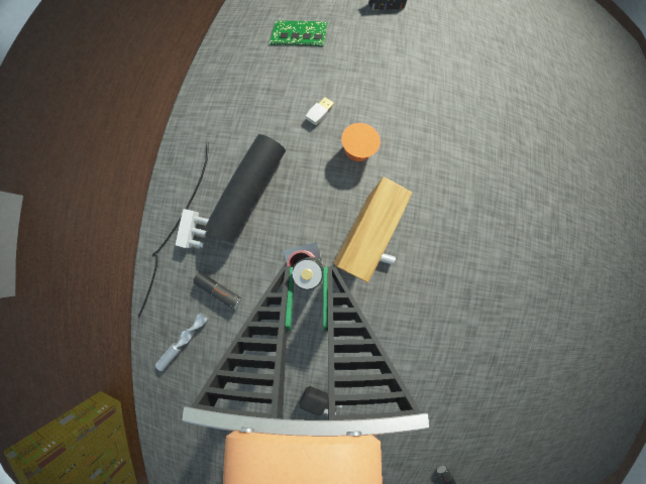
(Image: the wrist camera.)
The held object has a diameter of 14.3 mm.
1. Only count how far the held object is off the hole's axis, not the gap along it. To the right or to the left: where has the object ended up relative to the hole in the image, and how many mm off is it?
To the right, 7 mm
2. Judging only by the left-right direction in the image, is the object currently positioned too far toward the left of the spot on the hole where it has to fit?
No
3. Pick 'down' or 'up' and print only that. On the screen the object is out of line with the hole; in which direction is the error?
down
